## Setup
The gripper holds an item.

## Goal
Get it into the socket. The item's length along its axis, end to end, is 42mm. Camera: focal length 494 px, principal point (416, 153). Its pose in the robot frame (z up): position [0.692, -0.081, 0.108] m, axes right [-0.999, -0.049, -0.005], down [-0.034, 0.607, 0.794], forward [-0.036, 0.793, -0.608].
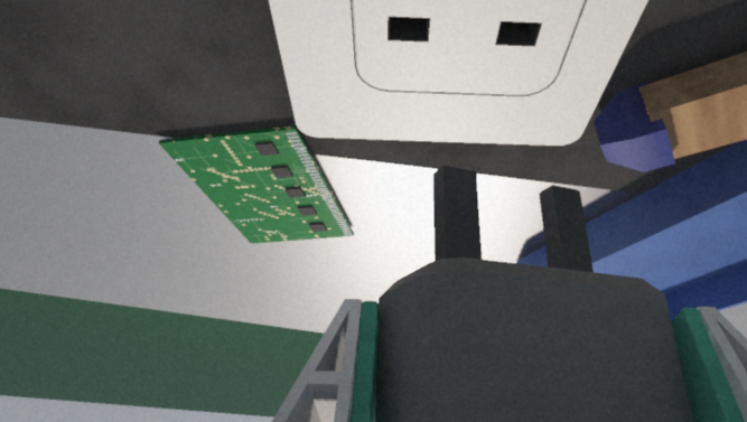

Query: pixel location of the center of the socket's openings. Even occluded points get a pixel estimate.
(463, 31)
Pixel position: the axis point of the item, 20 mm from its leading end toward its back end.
(520, 295)
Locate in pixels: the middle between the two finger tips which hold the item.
(523, 321)
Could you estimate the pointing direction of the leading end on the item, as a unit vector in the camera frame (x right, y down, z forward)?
[0.00, -0.89, 0.45]
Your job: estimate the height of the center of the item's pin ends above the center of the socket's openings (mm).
29.7 mm
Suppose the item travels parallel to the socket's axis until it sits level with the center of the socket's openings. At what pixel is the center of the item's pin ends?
(493, 66)
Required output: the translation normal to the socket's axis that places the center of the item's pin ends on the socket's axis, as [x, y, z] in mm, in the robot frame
[7.6, -8.7, 0.0]
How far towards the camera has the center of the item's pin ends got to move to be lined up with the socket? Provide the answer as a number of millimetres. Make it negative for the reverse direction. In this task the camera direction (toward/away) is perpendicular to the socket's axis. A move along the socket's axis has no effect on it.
+10.2
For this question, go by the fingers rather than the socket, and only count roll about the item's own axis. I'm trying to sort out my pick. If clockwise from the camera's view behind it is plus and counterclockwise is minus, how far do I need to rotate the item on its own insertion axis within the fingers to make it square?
-23°
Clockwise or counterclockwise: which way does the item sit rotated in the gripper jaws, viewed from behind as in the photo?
Clockwise
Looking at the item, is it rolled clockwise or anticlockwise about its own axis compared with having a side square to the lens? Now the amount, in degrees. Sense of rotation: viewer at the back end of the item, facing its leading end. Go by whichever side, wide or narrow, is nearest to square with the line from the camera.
Clockwise, 36°
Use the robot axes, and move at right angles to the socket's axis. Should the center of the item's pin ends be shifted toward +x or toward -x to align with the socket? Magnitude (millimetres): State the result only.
+x, 7.6 mm
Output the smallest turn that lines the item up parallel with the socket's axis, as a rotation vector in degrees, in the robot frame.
[11, 1, 0]
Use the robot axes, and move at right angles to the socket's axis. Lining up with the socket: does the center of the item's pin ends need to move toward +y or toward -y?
-y
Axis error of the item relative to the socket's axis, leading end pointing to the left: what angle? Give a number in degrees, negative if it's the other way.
-1
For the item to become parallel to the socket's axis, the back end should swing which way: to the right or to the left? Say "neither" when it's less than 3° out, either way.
neither
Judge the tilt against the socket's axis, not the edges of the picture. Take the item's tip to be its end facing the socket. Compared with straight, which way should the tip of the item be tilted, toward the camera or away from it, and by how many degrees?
Away from the camera, 11°
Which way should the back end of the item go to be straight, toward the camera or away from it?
Toward the camera, by 11°.
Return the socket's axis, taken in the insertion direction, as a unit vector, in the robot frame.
[0.00, 0.00, -1.00]
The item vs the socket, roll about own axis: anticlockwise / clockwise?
Clockwise
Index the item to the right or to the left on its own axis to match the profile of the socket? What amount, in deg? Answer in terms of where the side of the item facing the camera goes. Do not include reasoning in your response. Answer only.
Left, 21°
